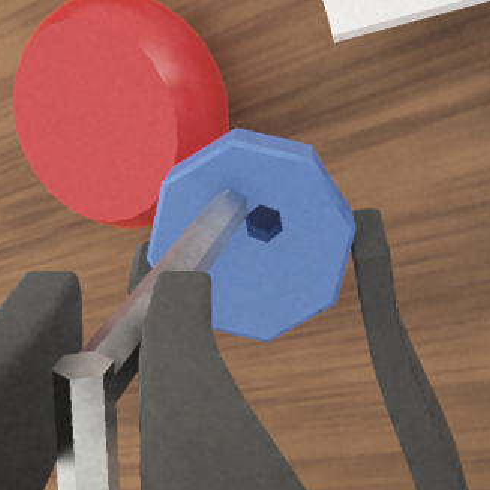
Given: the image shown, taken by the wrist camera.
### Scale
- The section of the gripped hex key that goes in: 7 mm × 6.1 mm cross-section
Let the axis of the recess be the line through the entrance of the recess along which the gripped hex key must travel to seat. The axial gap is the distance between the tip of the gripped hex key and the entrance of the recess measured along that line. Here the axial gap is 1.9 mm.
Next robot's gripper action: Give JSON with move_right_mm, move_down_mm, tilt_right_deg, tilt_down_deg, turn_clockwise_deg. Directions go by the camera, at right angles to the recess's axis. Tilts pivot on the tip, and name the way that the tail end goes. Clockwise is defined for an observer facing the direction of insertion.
{"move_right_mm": 6.1, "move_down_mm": 4.1, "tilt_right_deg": 9, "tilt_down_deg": -3, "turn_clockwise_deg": -10}
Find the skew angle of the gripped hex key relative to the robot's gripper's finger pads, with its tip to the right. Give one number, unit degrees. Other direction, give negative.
+13
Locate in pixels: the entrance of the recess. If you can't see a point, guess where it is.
(263, 223)
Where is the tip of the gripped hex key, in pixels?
(232, 204)
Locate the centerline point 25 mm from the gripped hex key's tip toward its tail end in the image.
(198, 247)
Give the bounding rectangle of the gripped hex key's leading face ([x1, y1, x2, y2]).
[218, 190, 245, 218]
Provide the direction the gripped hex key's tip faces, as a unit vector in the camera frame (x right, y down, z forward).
[0.23, -0.24, 0.94]
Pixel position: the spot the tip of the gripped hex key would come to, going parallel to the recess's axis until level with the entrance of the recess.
(232, 202)
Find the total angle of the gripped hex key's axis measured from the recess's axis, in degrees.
9
